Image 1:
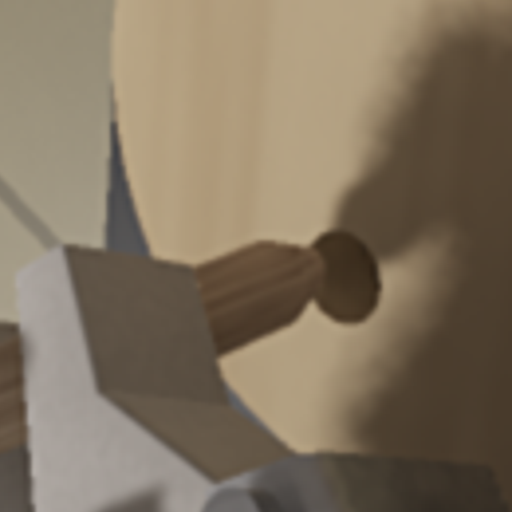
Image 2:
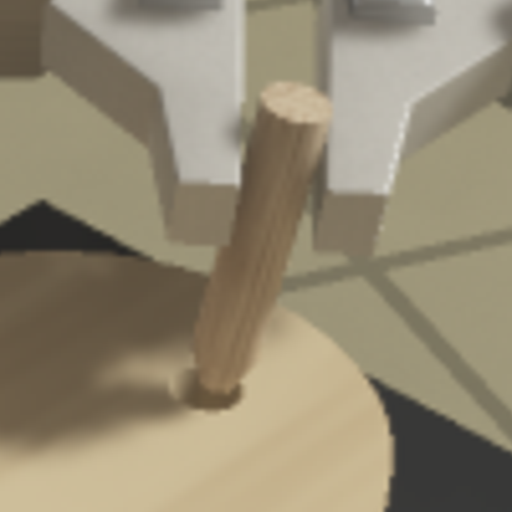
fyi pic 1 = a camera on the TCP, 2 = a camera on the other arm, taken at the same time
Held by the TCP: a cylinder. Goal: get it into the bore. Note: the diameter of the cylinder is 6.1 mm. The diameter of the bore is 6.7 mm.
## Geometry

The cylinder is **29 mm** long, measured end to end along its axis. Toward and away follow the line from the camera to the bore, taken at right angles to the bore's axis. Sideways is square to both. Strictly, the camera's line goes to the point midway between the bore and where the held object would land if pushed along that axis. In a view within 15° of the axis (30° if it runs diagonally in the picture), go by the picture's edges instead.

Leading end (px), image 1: (310,267)
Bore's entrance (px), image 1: (342,277)
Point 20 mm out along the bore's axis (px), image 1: (144,364)
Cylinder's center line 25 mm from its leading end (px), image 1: (16,391)
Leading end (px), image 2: (215,382)
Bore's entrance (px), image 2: (206,388)
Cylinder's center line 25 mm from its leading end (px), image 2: (285,145)
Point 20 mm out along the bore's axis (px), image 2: (229,198)
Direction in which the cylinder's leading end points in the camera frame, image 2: [-0.18, 0.74, 0.64]
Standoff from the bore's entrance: 1.9 mm
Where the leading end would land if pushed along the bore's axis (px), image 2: (213,399)
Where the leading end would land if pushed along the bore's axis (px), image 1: (326,260)
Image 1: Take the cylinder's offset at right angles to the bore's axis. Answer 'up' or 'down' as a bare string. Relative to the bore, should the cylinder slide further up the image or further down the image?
down
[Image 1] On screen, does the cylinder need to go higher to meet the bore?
No
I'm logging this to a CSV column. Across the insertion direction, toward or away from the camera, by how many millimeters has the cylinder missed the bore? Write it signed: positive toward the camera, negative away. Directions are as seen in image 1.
-0.6
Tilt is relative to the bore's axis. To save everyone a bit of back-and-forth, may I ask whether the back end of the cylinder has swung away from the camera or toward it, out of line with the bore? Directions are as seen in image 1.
Away
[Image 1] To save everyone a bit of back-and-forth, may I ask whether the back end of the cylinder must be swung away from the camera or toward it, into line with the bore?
Toward
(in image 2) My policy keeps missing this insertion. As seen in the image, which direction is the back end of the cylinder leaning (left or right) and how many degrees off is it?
Right, 8 degrees
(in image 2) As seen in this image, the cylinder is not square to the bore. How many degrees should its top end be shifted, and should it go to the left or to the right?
8 degrees, to the left
